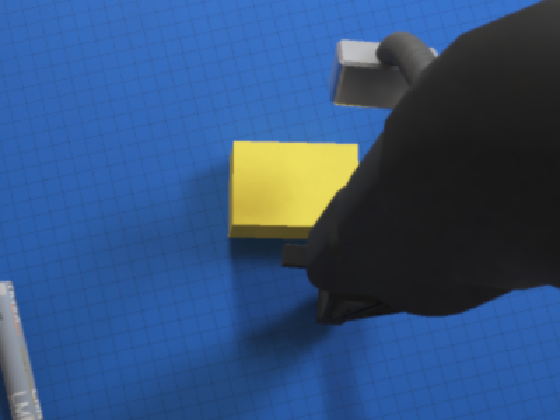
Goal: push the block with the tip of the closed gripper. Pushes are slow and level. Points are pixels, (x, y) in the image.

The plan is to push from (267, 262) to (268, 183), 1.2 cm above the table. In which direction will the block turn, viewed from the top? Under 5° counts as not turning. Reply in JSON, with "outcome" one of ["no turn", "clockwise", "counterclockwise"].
{"outcome": "clockwise"}
